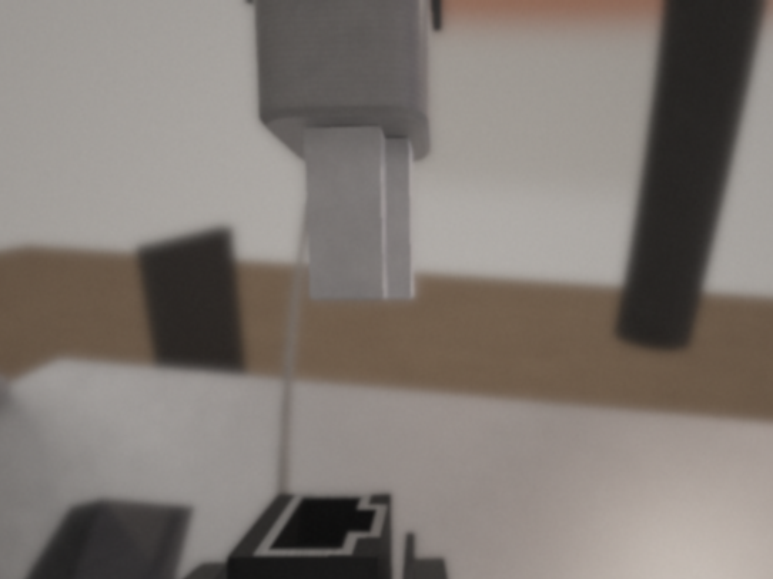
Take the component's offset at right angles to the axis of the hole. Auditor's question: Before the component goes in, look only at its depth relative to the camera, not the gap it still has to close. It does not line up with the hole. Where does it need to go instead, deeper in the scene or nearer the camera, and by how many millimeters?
Deeper in the scene, 1 mm
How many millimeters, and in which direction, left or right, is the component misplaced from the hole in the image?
4 mm, right
